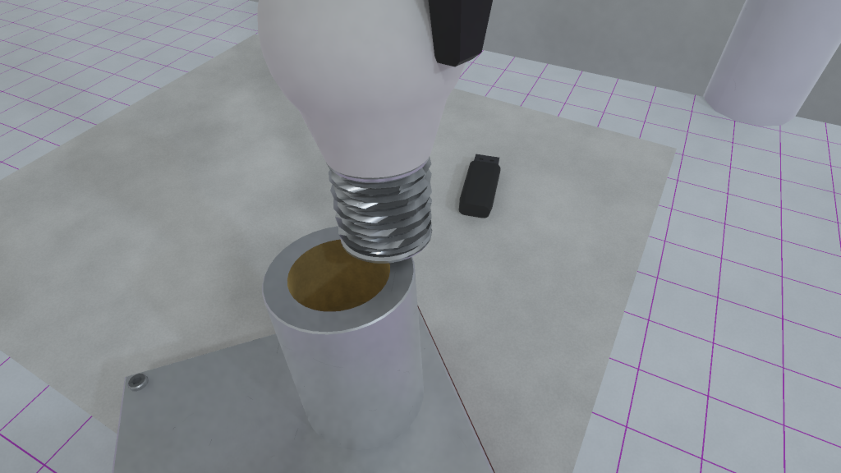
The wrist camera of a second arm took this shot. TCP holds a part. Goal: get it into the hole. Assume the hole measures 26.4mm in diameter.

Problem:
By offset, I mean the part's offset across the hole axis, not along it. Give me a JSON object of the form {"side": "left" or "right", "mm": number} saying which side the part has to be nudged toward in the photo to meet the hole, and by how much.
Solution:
{"side": "left", "mm": 14}

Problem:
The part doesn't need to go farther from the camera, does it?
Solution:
No, it doesn't.

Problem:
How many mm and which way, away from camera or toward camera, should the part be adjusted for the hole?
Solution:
10 mm toward the camera.

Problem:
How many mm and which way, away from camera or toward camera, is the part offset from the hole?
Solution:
10 mm away from the camera.

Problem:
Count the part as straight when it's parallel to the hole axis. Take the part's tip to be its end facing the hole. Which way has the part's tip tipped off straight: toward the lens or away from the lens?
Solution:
Toward the lens, by 3°.
